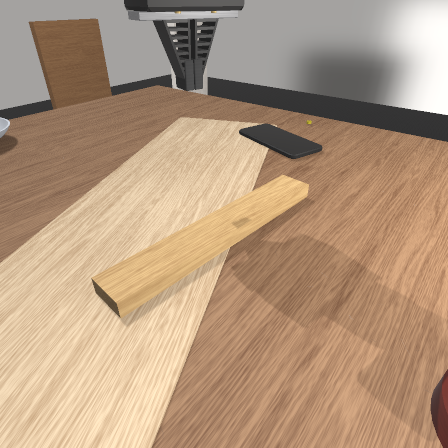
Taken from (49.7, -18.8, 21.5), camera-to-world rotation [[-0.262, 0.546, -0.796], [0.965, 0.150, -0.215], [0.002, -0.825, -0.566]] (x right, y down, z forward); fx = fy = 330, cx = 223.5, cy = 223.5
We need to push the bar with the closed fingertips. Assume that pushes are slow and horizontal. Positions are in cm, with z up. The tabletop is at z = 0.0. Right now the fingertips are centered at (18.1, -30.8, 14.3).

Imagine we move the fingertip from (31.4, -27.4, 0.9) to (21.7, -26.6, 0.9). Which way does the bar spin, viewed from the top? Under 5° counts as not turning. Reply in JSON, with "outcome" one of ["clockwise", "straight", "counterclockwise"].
{"outcome": "clockwise"}
